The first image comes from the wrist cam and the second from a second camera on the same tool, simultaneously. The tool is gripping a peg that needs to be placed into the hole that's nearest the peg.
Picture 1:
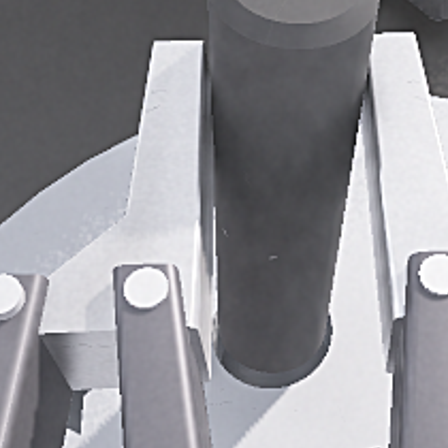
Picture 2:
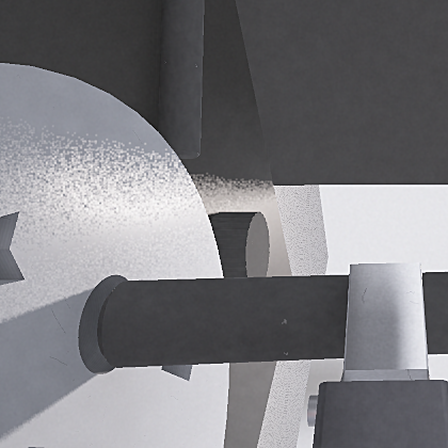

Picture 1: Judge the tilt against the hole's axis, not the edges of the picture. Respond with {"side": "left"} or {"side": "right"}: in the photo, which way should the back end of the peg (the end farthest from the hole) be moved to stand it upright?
{"side": "left"}

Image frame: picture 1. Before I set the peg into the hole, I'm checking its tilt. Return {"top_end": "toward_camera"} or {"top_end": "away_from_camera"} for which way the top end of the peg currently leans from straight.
{"top_end": "away_from_camera"}

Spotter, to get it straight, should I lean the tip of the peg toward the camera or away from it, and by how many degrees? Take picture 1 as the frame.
Away from the camera, 4°

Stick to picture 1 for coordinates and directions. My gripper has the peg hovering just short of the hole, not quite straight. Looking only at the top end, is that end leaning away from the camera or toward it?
Away from the camera.
